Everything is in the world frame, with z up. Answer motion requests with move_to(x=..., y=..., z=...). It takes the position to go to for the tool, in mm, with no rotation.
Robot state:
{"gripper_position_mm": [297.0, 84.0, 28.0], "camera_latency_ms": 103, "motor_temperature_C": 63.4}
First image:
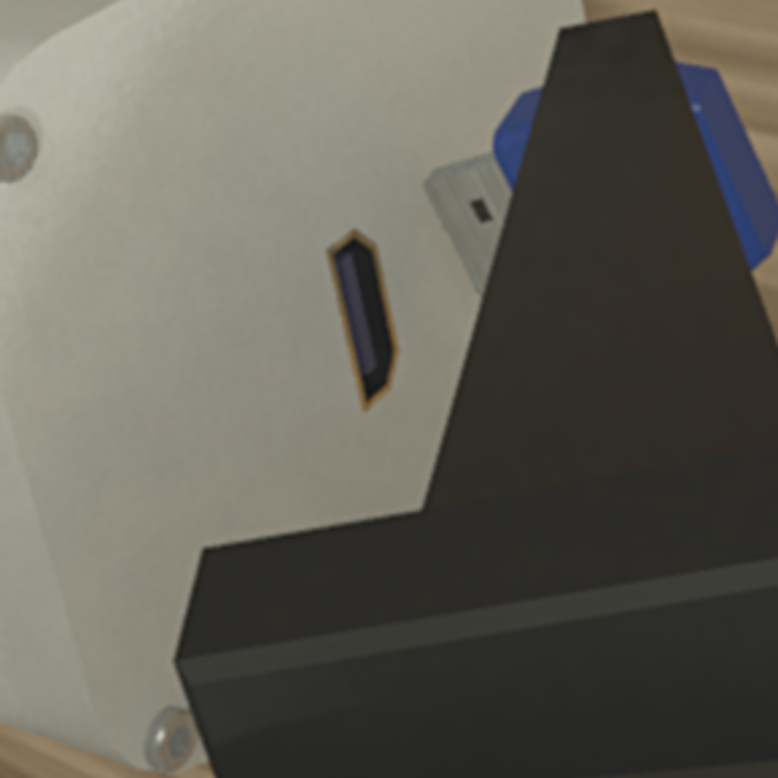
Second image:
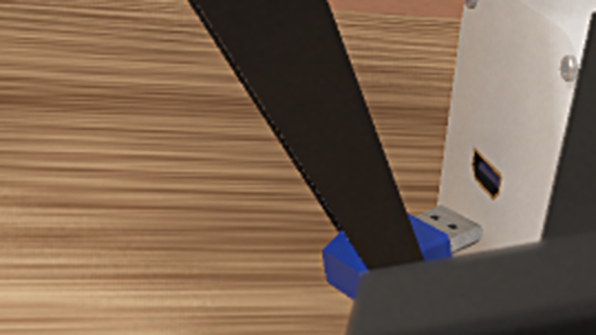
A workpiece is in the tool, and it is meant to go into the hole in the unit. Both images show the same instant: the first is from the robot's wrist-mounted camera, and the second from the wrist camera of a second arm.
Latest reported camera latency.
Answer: 103 ms
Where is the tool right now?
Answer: [297.0, 84.0, 28.0]
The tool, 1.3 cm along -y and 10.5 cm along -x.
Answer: move_to(x=192.0, y=71.0, z=28.0)
